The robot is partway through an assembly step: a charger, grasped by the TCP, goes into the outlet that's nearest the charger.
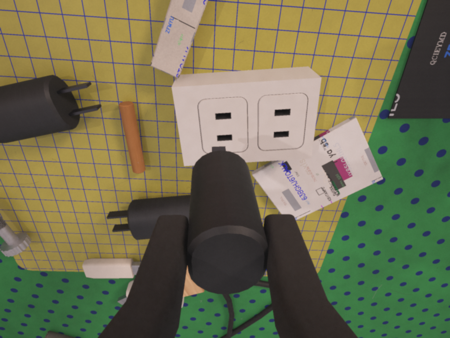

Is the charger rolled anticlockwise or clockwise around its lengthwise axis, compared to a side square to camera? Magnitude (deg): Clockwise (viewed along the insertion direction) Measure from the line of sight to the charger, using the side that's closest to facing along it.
clockwise, 3°

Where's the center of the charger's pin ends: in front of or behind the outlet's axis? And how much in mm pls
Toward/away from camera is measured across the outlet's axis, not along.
behind, 5.3 mm

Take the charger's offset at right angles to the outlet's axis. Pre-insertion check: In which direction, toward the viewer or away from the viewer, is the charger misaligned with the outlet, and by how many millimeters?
Away from the viewer, 5.3 mm

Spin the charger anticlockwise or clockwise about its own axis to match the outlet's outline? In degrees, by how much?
anticlockwise, 3°

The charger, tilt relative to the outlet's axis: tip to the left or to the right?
left

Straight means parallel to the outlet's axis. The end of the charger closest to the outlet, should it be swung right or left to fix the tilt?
It should be swung right.
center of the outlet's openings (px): (223, 127)
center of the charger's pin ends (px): (218, 159)
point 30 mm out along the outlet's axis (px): (225, 154)
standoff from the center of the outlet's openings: 24.9 mm
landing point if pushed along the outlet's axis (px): (218, 136)
